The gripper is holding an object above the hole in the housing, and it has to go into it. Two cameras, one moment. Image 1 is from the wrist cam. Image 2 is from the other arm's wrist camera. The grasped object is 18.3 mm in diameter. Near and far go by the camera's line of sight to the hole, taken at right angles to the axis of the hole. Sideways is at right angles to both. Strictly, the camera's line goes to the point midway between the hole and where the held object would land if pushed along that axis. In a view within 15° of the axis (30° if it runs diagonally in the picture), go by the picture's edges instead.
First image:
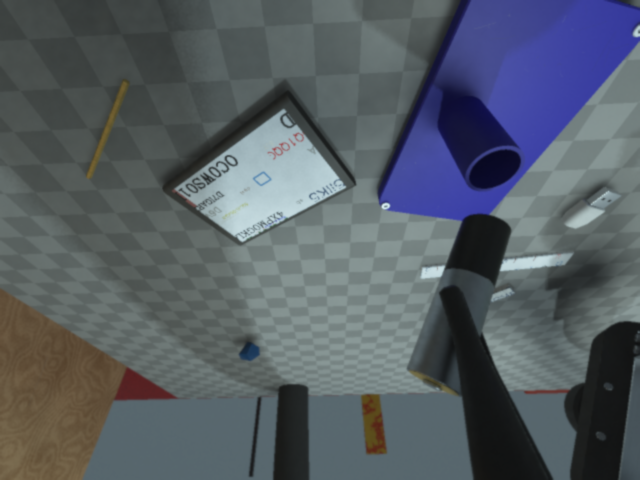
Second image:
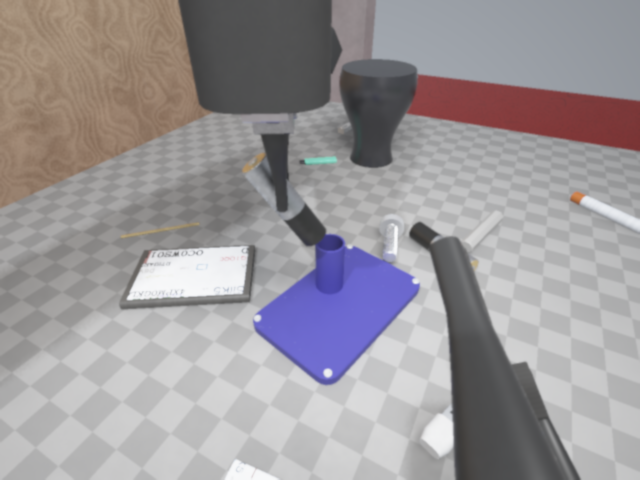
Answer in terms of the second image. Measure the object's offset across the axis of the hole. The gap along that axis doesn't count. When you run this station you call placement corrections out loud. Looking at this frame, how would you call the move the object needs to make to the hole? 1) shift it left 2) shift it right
2
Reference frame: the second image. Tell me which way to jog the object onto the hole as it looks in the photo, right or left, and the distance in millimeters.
Right, 10 millimeters
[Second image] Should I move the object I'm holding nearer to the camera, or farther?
I should move it farther.
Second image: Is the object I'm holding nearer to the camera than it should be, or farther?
It's nearer than it should be.
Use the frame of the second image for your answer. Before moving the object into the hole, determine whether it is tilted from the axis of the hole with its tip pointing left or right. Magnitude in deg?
Right, 33°
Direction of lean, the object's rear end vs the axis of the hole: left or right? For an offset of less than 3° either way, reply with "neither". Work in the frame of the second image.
Left
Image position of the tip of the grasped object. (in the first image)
[485, 226]
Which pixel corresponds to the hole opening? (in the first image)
[494, 170]
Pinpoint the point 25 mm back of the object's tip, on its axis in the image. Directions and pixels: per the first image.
[467, 279]
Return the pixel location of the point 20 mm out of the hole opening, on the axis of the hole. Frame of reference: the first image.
[516, 204]
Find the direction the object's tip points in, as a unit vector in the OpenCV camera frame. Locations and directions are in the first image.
[0.46, -0.82, 0.34]
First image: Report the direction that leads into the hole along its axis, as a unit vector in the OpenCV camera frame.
[-0.01, -0.76, 0.65]
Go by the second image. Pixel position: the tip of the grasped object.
[315, 236]
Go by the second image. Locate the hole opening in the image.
[330, 242]
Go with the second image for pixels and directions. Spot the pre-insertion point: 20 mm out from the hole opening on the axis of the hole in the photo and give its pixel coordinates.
[330, 220]
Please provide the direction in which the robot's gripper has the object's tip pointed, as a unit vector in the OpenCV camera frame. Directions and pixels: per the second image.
[0.55, 0.66, 0.51]
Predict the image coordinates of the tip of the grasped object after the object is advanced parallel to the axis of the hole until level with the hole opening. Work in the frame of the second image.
[315, 254]
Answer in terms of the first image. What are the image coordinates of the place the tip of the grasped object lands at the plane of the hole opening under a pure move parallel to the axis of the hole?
[472, 201]
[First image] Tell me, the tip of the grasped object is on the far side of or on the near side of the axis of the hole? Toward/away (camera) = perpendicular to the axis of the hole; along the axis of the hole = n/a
Far side
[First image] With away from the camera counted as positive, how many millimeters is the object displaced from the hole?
11 mm
